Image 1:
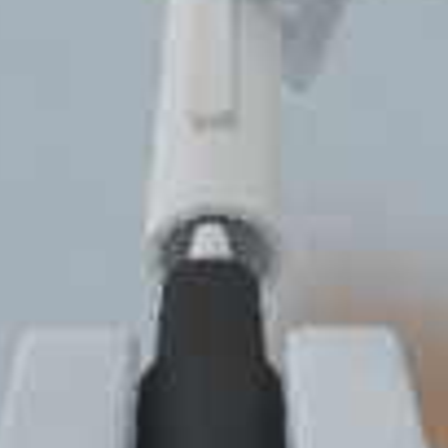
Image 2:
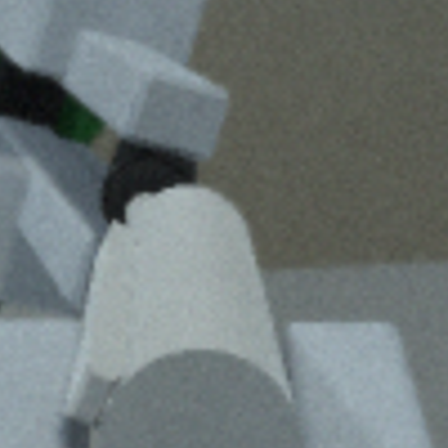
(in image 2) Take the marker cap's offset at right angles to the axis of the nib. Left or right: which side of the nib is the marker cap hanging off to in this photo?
right
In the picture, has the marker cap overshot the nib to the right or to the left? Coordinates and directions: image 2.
It has overshot to the right.
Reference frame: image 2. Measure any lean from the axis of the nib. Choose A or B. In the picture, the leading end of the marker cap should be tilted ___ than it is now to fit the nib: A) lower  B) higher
A
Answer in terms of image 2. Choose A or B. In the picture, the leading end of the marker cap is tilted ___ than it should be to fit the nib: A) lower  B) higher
B
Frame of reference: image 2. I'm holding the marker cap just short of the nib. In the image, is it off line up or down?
down
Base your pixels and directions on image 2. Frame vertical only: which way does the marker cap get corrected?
Toward the top
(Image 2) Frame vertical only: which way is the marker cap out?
Toward the bottom
